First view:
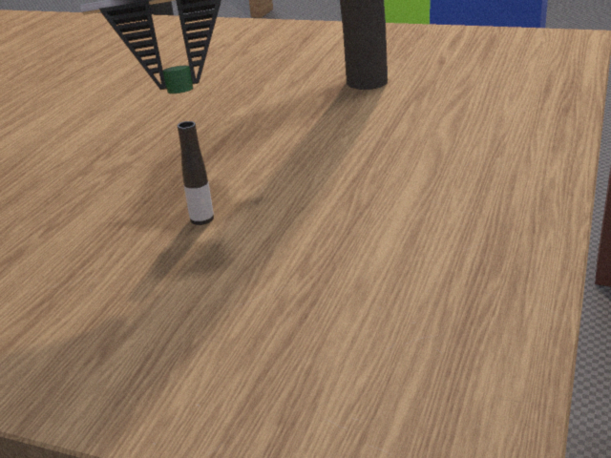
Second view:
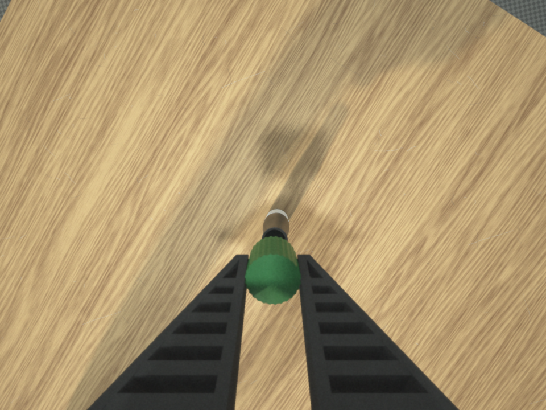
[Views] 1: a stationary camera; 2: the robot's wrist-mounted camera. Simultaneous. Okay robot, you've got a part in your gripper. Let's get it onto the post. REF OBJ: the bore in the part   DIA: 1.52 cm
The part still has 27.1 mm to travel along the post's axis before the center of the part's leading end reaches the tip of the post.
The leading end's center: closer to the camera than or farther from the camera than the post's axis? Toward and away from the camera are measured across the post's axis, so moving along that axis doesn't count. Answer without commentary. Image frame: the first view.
farther
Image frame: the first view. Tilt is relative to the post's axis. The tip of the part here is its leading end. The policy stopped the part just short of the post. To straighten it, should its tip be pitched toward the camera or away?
Its tip should be pitched away from the camera.
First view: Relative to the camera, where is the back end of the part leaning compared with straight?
Away from the camera
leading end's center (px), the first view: (180, 90)
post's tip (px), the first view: (186, 124)
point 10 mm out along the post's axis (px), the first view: (184, 112)
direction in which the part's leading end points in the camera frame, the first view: [0.14, 0.91, 0.38]
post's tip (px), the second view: (274, 240)
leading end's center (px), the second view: (273, 258)
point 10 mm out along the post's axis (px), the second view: (274, 244)
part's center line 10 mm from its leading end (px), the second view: (273, 270)
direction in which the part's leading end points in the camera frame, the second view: [0.00, -0.23, 0.97]
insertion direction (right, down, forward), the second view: [0.03, -0.07, 1.00]
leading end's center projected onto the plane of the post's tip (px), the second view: (274, 243)
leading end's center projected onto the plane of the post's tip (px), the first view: (186, 123)
